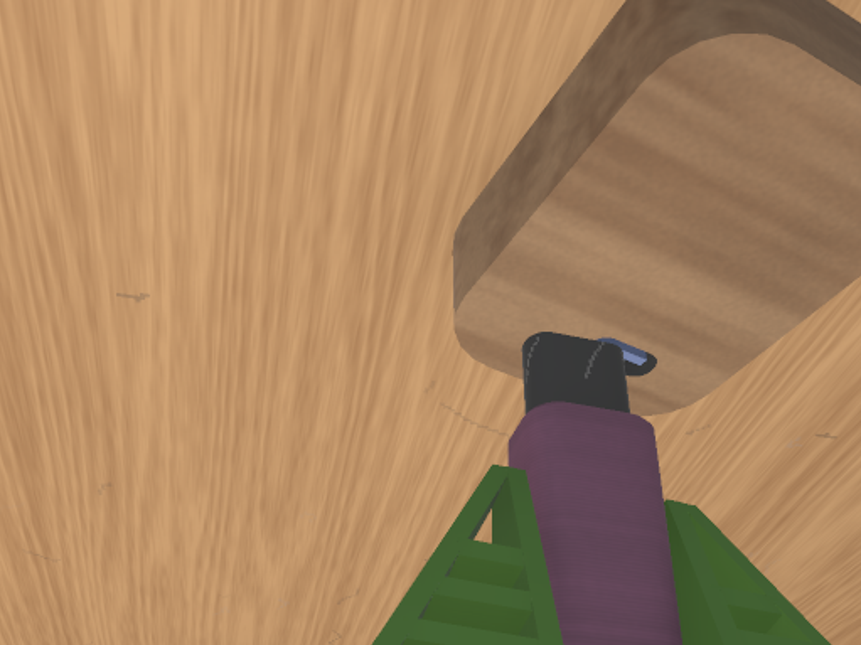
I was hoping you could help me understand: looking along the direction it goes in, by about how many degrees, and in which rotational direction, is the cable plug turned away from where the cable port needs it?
14° counterclockwise
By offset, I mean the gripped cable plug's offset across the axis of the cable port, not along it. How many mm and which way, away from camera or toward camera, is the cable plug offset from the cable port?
31.3 mm toward the camera.
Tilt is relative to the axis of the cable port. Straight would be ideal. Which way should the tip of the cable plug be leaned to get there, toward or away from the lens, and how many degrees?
Away from the lens, 2°
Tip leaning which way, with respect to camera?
Toward the camera.
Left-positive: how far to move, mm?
-5.4 mm
